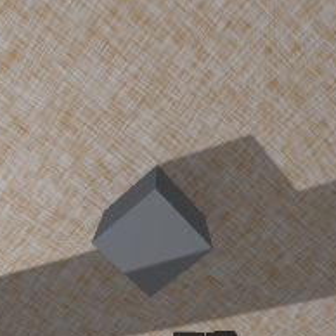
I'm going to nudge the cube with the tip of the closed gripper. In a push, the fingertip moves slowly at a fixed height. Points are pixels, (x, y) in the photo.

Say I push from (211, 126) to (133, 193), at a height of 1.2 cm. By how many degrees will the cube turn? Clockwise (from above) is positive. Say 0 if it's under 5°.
-45
